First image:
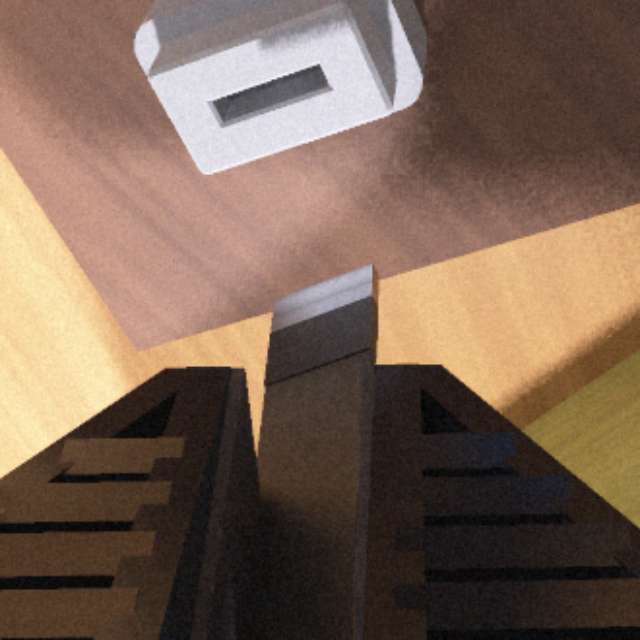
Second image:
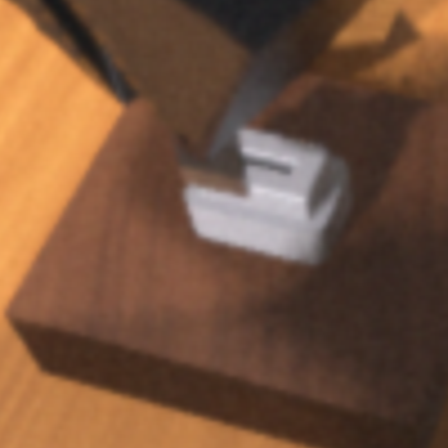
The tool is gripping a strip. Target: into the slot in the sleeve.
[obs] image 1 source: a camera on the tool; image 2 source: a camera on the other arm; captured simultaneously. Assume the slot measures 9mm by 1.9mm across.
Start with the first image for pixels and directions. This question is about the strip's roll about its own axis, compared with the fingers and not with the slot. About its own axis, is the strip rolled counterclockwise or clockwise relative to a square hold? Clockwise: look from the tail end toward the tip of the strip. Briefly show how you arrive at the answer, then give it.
Across its tip, its midline runs from (277, 306) to (375, 269)
Square in the fingers, that would run from (271, 288) to (381, 287)
So it's rolled about 24° counterclockwise
Final answer: Counterclockwise
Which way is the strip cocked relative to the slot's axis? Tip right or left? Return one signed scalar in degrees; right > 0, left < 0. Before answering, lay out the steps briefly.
Tip at (326, 287)
30 mm back along its center line: (303, 592)
If it were straight, that would be at (267, 590)
The difference has a component of 35.2 px right
At about 17.48 px/mm, that's 35.2 / 17.48 = 2.0 mm
Its tail end leans asin(2.0 / 30) = 4° that way, so its tip points left
Final answer: -4
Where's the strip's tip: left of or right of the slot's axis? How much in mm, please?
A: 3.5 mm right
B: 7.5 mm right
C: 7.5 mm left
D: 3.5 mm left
B
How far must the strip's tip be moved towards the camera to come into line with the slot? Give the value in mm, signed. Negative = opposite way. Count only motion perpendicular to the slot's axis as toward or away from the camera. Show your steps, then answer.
The first image: tip at (326, 287), slot at (270, 95)
The second image: tip at (217, 187), slot at (261, 160)
Let g be the gap along the axis, d the offset away from the first image's camera, and s the offset to the right in the first image
s ≈ 7.5 mm
In the first image it looks 12.1 mm out along the axis: 0.48 g + 0.88 d - 0.07 s = 12.1
In the second image it looks -2.1 mm out along the axis: 0.62 g - 0.27 d - 0.74 s = -2.1
Solving: g = 9.5 mm, d = 9.1 mm
Final answer: 9.1
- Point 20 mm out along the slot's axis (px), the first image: (224, 240)
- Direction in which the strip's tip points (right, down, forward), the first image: [-0.03, -0.65, 0.76]
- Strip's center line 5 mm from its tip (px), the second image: (212, 165)
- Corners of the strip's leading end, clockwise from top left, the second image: (187, 176), (251, 191), (248, 199), (184, 184)
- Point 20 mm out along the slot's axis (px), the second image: (237, 60)
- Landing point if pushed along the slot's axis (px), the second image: (230, 230)
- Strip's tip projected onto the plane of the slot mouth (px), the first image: (339, 220)
